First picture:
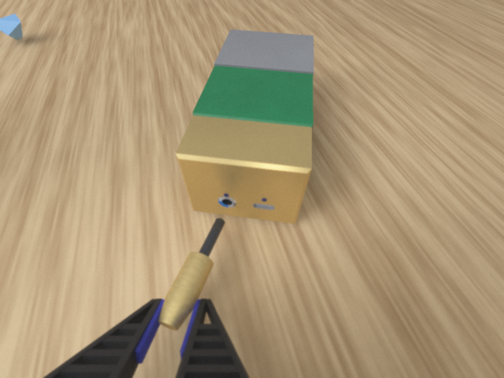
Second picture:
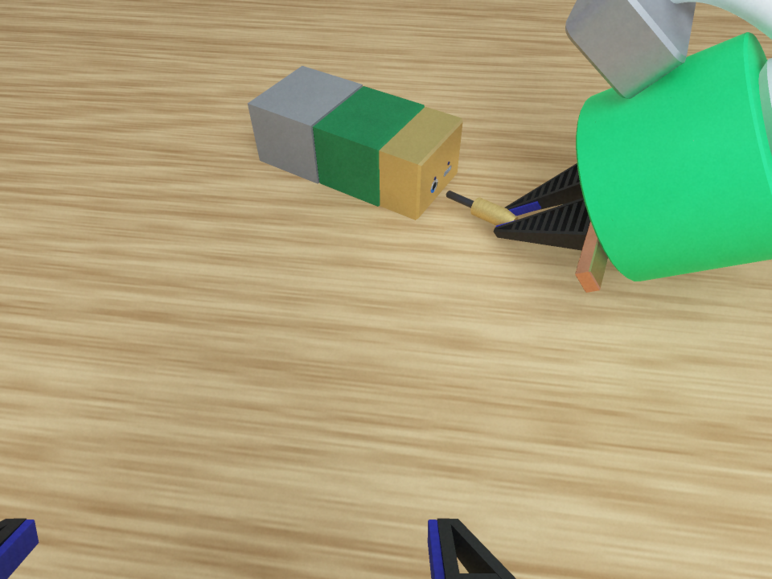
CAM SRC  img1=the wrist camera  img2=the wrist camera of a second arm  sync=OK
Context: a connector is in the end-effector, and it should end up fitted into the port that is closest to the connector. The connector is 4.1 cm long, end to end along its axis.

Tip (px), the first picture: (221, 220)
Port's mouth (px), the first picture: (227, 202)
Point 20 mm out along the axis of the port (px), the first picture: (216, 246)
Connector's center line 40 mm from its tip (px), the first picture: (168, 323)
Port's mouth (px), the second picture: (434, 186)
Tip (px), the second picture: (447, 193)
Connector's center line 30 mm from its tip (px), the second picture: (496, 214)
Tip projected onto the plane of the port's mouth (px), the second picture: (433, 188)
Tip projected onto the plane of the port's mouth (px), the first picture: (225, 203)
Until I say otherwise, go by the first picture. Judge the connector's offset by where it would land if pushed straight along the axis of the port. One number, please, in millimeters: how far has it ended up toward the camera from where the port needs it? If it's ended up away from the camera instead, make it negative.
-1.1 mm
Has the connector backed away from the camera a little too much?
Yes
